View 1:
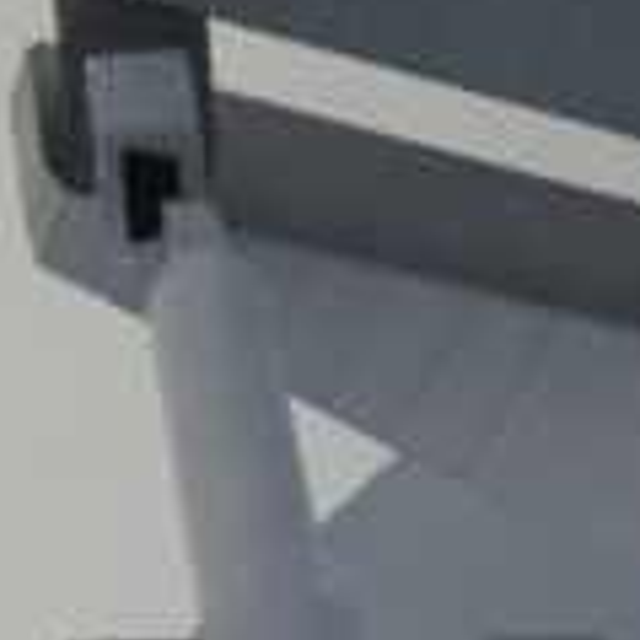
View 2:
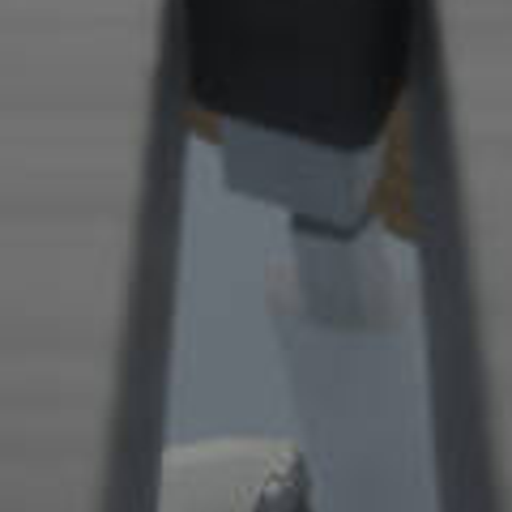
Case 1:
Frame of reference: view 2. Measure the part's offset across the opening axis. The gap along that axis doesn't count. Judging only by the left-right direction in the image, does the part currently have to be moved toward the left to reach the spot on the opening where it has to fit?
Yes
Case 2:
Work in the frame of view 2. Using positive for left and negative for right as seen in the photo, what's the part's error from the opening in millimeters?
-2 mm
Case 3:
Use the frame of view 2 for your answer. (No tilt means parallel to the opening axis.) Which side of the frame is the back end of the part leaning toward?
Right
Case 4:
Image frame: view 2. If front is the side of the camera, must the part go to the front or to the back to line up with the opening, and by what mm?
To the back, 3 mm.
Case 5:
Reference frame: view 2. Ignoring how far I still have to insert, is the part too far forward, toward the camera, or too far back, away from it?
It's too far forward.
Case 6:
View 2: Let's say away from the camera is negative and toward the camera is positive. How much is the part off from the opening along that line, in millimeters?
+3 mm
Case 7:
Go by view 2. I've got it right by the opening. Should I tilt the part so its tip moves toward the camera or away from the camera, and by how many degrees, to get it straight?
Tip toward the camera, 6°
